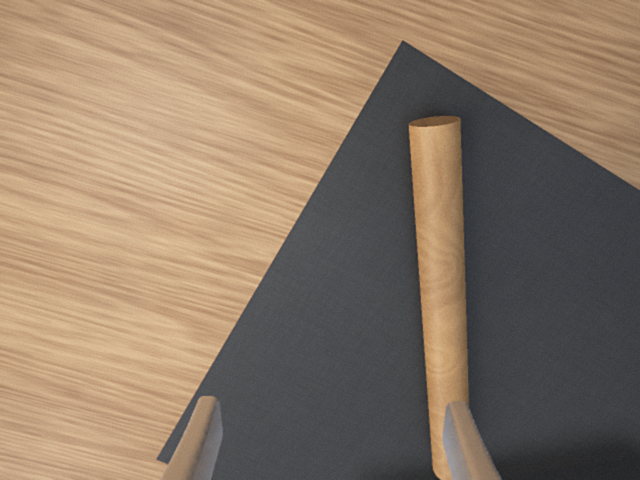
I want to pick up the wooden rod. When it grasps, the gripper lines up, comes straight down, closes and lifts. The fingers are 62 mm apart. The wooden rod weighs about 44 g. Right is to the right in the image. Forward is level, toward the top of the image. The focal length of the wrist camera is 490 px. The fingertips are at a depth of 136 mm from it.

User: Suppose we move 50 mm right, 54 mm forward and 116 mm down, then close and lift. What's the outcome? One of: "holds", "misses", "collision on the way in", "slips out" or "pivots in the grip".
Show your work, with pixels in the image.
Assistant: Open fingertips: [376, 141] and [514, 142]
Their height above the table: 2 mm
Way in: clear.
The fingers overlap it by 19 mm from their tips.
Width at the pads: 22 mm
Once gripped, the pads press on it about 5° from head-on.
Weight: about 44 g
Center of mass: [444, 321], 90 mm horizontally from the middle of where it's gripped
The pads can hold that.
Answer: holds
